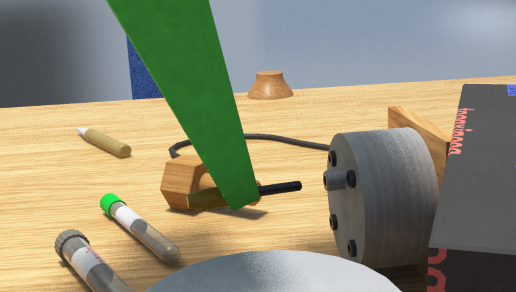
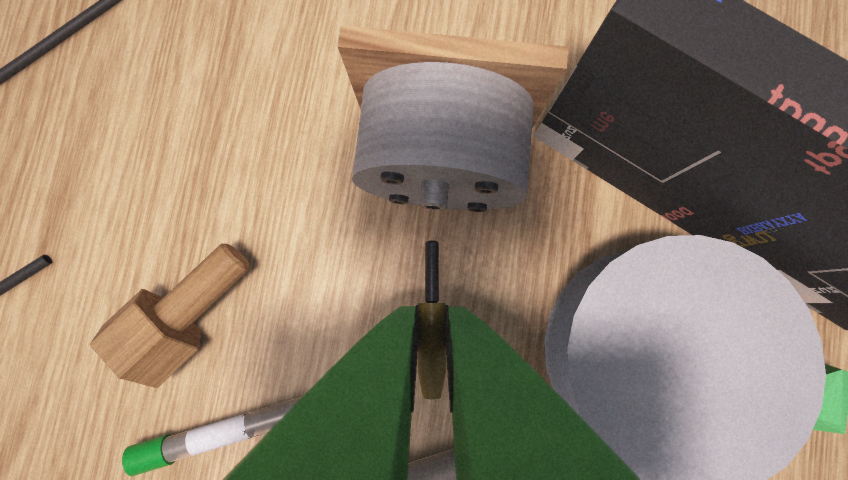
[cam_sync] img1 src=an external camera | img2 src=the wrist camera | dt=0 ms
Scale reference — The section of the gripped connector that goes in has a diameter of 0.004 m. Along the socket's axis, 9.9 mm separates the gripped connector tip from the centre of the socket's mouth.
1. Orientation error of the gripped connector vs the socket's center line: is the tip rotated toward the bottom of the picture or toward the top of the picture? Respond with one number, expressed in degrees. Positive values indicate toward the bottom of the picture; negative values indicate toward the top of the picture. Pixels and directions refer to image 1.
-3
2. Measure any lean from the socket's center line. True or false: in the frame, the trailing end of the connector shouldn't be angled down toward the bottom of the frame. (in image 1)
True
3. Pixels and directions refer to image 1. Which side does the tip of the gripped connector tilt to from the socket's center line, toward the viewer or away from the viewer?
Away
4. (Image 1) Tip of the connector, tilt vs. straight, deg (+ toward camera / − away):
-5°
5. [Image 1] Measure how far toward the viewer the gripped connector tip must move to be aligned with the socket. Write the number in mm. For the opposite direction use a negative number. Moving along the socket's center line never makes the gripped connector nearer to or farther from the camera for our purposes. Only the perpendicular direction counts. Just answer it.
-0.5
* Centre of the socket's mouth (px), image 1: (325, 181)
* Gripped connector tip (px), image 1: (300, 185)
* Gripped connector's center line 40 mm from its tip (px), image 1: (199, 199)
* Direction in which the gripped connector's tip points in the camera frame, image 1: [0.97, -0.12, 0.23]
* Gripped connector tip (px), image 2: (431, 241)
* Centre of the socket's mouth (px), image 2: (432, 207)
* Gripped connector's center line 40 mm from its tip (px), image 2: (431, 381)
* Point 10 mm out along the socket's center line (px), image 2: (429, 240)
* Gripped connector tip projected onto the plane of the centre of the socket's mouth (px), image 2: (435, 208)
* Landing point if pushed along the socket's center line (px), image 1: (325, 183)
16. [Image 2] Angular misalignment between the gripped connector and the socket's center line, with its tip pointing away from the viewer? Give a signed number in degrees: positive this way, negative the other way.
-1
